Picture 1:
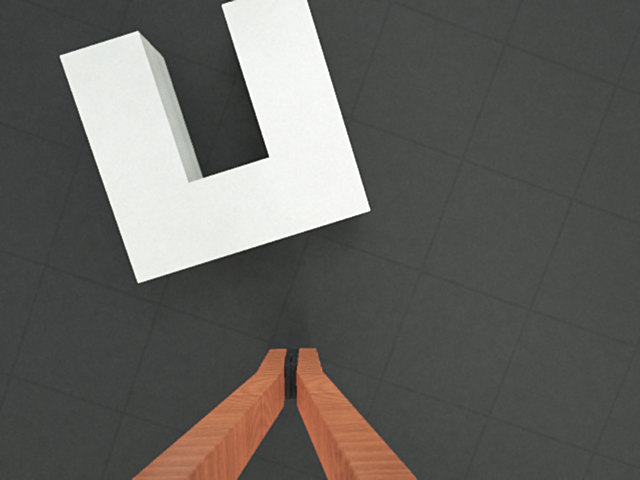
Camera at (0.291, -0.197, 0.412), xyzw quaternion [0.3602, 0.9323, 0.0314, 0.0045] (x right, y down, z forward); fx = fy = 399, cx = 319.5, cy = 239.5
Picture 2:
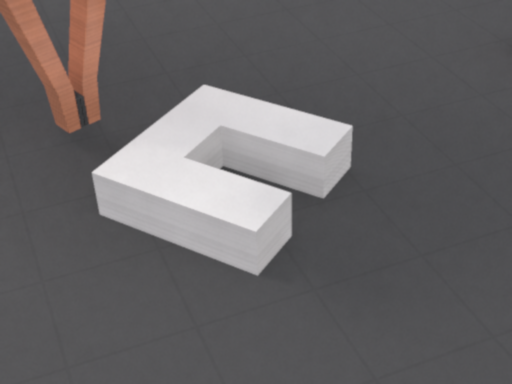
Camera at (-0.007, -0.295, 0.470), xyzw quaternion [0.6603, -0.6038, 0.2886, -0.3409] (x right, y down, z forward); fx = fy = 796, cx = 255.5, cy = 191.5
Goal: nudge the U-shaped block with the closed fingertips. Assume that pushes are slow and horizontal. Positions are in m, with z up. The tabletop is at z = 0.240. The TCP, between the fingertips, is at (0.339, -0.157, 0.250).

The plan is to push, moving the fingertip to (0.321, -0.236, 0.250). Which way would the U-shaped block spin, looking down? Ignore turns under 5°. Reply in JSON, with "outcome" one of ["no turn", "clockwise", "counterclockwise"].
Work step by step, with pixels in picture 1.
The push goes from (293, 364) to (193, 193).
In picture 1, it goes mostly up.
The center of mass is at (228, 151).
The push's line passes left of the center of mass.
Pushing up, left of the center of mass, turns it clockwise.
Answer: {"outcome": "clockwise"}

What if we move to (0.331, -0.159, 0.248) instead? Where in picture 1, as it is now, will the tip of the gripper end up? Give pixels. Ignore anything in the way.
(303, 347)
